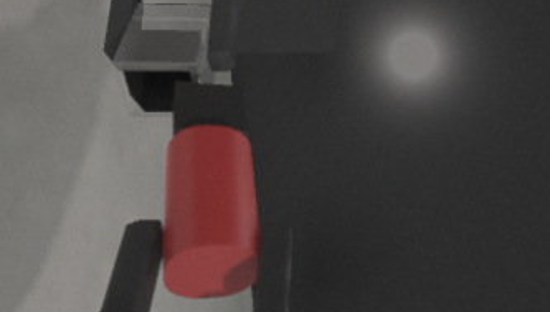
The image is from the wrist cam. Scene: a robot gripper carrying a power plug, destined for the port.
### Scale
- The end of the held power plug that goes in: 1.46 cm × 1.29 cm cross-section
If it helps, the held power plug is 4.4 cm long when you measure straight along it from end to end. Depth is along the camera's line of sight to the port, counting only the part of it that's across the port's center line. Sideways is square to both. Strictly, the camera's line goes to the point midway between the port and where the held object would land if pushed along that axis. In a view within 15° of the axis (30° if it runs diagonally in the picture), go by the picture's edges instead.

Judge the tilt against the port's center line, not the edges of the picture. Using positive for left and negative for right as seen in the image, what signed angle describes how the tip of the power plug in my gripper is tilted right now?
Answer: 9°
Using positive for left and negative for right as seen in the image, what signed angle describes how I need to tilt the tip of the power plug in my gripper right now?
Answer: -9°
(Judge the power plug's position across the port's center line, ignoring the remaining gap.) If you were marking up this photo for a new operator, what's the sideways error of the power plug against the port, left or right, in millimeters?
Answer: Right, 10.4 mm
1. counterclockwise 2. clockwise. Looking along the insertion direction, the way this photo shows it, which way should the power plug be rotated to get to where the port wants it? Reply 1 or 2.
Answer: 1
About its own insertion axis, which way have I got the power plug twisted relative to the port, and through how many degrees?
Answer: Clockwise, through 13 degrees.
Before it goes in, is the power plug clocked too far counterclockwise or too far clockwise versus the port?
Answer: clockwise
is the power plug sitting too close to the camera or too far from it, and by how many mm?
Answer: too close to the camera, 5.2 mm
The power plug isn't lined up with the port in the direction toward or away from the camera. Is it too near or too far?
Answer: Too near
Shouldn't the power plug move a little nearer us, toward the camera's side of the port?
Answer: No
